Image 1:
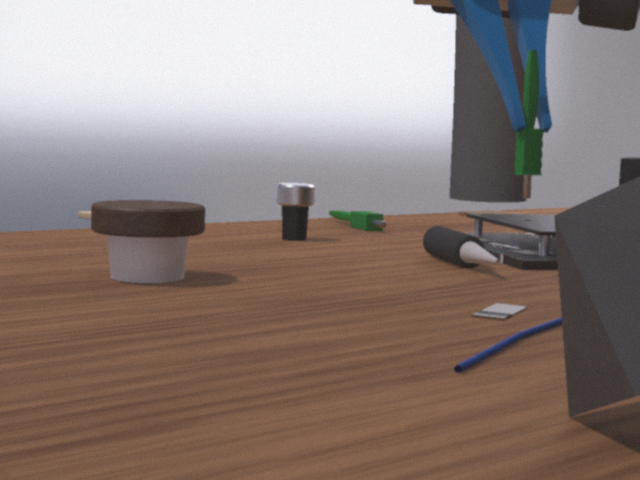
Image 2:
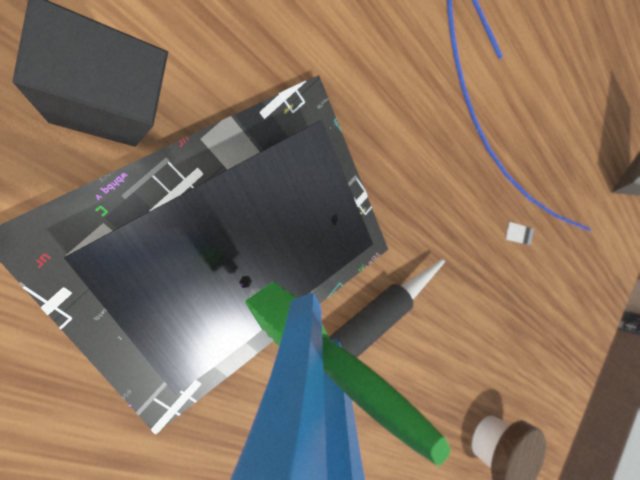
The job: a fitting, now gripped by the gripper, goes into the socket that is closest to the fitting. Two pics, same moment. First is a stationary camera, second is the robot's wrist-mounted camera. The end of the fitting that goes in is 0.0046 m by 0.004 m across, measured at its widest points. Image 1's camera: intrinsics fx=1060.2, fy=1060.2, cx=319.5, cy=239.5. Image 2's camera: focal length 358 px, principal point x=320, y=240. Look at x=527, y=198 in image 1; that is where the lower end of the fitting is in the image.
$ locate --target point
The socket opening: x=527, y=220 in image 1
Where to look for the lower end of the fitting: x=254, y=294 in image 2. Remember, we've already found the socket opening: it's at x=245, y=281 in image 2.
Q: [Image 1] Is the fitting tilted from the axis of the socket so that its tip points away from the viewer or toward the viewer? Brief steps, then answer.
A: If it were straight, the fitting would be seen about 86° from end-on
It's seen about 88° from end-on
Its tail end leans 88 - 86 = 2° away from the viewer, so its tip points toward the viewer
Answer: toward
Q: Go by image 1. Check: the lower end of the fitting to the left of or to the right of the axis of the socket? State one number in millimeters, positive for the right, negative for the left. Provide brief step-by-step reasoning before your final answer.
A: Tip at x=527, y=198, socket at x=527, y=220
Gap along the axis ≈ 12.1 mm
Pushed straight in, it lands at x=525, y=220
Its miss has a component of 2.2 px to the left
Scale that way ≈ 1.87 px/mm
Offset = 2.2 / 1.87 = 1.2 mm
Answer: -1.2
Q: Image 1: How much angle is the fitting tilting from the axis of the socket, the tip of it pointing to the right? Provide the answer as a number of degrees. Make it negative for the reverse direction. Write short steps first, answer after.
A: Tip at x=527, y=198
50 mm back along its center line: x=530, y=105
If it were straight, that would be at x=532, y=105
The difference has a component of 1.5 px to the left
At about 1.88 px/mm, that's 1.5 / 1.88 = 0.8 mm
Its tail end leans asin(0.8 / 50) = 1° that way, so its tip points to the right
Answer: 1
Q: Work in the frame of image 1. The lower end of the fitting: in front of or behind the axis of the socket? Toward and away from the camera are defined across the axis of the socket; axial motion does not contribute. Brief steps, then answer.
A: Image 1: tip at x=527, y=198, socket at x=527, y=220
Image 2: tip at x=254, y=294, socket at x=245, y=281
Let g be the gap along the axis, d the offset away from image 1's camera, and s the offset to the right in image 1
s ≈ -1.2 mm
In image 1 it looks 12.1 mm out along the axis: 1.0 g + 0.08 d = 12.1
In image 2 it looks 4.9 mm out along the axis: 0.41 g - 0.67 d - 0.62 s = 4.9
Solving: g = 12.0 mm, d = 1.1 mm
Answer: behind
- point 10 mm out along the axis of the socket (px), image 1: x=528, y=202
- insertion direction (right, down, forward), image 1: [-0.04, 0.99, 0.11]
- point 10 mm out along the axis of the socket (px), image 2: x=255, y=288
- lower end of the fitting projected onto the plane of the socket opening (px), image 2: x=242, y=285
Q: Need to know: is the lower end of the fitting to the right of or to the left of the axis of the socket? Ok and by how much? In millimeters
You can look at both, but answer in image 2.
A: left, 1.1 mm
